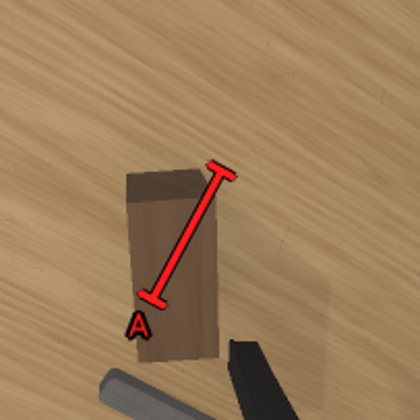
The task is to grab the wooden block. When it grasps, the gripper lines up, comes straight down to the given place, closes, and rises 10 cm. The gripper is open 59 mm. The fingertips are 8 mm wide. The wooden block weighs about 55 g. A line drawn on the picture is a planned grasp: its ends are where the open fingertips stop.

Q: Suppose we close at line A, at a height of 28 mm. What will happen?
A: A finger hits the wooden block on the way in.
